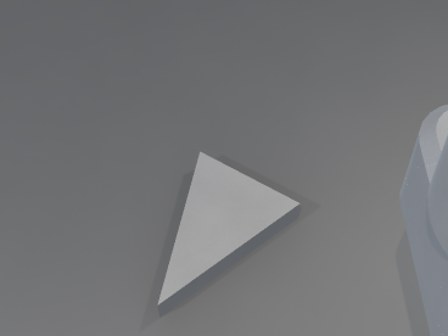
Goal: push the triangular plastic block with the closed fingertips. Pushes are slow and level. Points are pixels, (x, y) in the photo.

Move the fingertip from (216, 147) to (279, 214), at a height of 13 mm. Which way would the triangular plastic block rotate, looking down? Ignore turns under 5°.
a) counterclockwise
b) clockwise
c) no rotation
b
